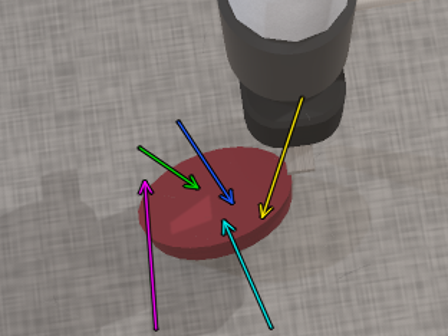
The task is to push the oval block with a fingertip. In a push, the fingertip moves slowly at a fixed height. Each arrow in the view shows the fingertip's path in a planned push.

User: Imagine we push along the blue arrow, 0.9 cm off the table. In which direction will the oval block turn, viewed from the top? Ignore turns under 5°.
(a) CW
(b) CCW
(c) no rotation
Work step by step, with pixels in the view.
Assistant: The push goes from (178, 121) to (232, 202).
In the view, it goes mostly down.
The center of mass is at (217, 204). Projected to the push's height, it's at (219, 209).
The push's line passes right of the center of mass.
Pushing down, right of the center of mass, turns it clockwise.
Answer: a
